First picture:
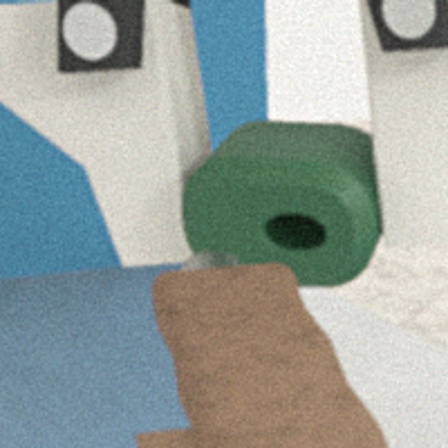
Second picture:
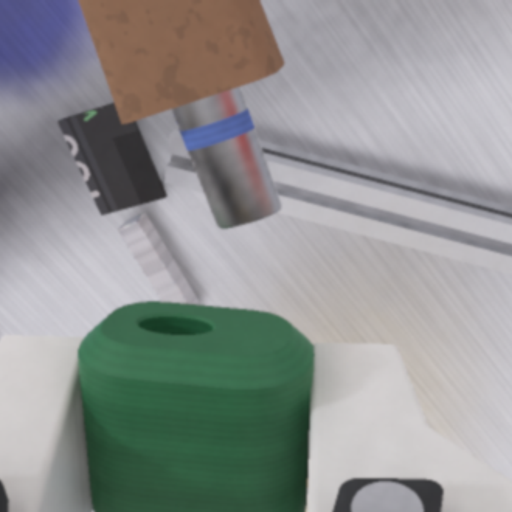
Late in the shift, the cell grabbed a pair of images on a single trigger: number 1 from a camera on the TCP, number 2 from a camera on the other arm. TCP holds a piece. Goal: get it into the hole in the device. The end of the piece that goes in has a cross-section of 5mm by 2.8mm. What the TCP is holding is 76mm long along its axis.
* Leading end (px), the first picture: (211, 266)
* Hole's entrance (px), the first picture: (294, 233)
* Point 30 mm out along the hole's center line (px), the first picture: (216, 361)
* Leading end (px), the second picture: (250, 218)
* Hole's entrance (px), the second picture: (175, 323)
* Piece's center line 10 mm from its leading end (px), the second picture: (197, 77)
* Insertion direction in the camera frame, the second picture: [-0.06, 0.86, 0.50]
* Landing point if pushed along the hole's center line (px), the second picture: (249, 328)
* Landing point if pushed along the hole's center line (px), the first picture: (233, 235)

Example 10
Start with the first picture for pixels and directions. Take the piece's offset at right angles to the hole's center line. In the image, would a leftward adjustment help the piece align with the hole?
No

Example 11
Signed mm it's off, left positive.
6 mm

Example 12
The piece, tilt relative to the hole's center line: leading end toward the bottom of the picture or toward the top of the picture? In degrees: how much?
Up, 1 degree

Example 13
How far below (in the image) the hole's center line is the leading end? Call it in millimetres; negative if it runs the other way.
0

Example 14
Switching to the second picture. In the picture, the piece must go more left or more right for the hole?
More left

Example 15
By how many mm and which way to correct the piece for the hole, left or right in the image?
6 mm left
